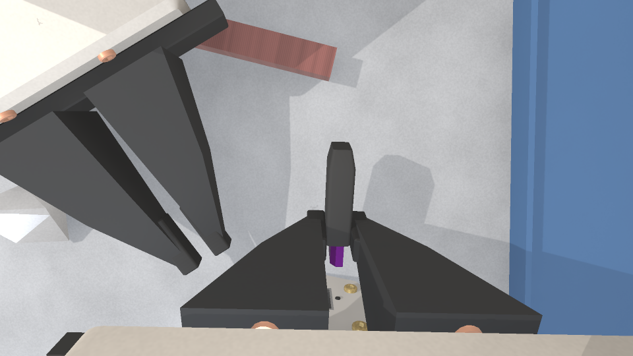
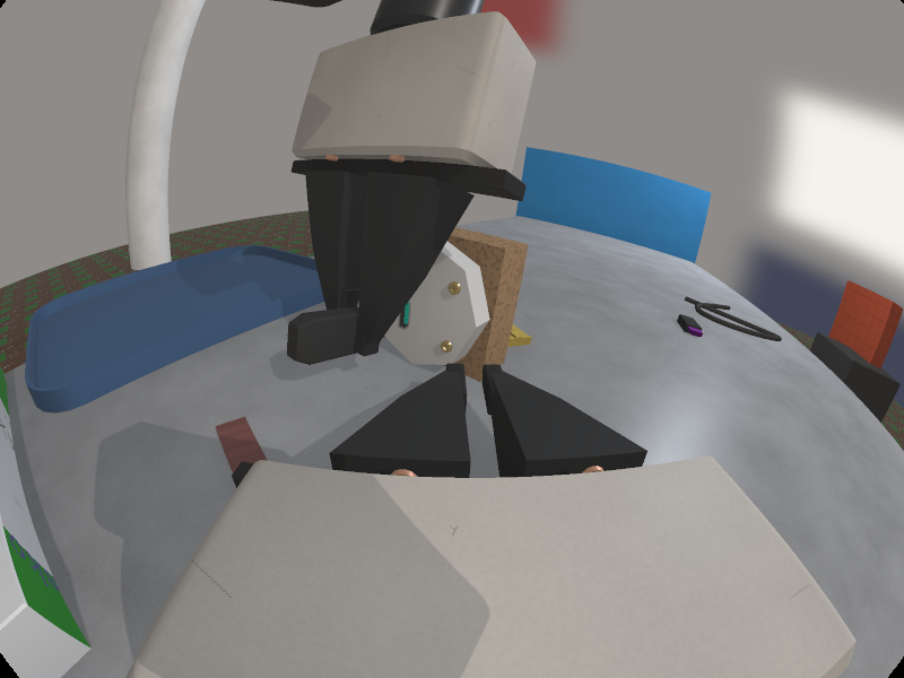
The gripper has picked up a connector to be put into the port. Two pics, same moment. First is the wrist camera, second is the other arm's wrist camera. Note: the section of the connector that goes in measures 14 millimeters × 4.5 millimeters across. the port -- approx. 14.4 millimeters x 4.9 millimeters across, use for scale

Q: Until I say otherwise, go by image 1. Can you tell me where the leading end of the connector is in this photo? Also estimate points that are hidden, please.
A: (335, 256)
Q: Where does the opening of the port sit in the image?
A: (323, 298)
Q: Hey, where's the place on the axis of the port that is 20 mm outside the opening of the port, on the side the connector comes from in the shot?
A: (326, 246)
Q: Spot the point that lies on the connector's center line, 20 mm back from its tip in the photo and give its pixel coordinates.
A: (337, 207)
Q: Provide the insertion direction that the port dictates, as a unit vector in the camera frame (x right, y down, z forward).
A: [-0.04, 0.99, 0.14]
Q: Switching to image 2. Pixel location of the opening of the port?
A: (404, 313)
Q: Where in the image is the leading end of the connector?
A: (374, 326)
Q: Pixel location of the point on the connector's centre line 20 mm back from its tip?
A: (340, 332)
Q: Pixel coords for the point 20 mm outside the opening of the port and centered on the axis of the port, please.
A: (372, 325)
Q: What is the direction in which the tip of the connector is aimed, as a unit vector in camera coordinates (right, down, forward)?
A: [0.51, -0.13, 0.85]
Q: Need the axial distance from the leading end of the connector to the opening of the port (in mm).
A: 15.0 mm
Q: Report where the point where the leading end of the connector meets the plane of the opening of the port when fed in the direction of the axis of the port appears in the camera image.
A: (397, 317)
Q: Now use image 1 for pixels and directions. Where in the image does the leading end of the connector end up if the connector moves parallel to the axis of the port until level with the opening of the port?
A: (333, 294)
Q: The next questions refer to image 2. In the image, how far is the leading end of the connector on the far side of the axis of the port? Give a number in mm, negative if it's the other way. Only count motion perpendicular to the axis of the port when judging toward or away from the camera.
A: 5.0
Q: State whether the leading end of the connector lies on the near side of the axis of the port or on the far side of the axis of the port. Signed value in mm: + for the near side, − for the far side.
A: -5.0
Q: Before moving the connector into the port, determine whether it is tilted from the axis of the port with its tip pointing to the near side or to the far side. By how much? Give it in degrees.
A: far side, 6 degrees
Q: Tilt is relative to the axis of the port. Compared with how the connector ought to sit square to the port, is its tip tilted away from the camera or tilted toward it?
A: Away from the camera
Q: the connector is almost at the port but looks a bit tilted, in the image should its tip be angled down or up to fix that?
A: its tip should be angled up.
